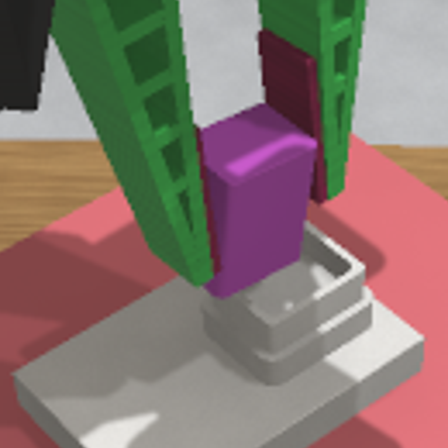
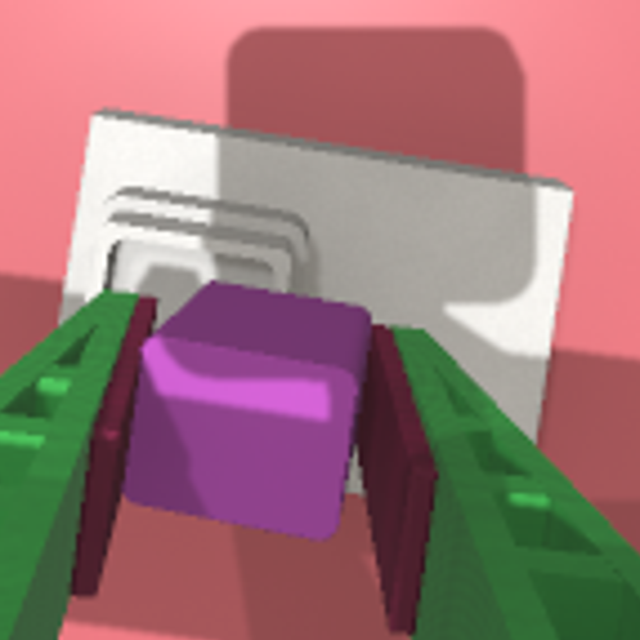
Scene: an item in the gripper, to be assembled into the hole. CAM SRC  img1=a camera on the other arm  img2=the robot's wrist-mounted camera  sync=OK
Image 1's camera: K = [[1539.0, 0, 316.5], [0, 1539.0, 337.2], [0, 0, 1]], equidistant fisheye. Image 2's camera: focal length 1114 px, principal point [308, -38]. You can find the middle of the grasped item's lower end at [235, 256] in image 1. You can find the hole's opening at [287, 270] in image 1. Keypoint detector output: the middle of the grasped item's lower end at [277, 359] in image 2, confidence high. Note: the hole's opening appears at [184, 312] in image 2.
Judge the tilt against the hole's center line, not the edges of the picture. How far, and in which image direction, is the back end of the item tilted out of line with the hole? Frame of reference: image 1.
6° to the right
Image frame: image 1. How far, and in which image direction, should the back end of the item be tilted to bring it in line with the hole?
6° to the left
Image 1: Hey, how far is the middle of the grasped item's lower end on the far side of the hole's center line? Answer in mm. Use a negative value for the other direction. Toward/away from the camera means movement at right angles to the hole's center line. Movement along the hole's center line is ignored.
-8.3
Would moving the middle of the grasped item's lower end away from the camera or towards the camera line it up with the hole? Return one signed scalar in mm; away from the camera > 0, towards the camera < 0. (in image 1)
8.3
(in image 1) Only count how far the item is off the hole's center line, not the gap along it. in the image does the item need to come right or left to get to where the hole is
right
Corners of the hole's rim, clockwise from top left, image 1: [218, 273], [301, 225], [356, 267], [272, 318]
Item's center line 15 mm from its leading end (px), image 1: [242, 199]
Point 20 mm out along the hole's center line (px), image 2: [162, 362]
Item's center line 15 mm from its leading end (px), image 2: [259, 394]
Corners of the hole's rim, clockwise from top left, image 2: [111, 235], [278, 262], [258, 390], [91, 363]
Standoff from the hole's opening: 12.1 mm
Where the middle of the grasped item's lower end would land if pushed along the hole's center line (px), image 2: [281, 329]
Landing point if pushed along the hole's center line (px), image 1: [237, 299]
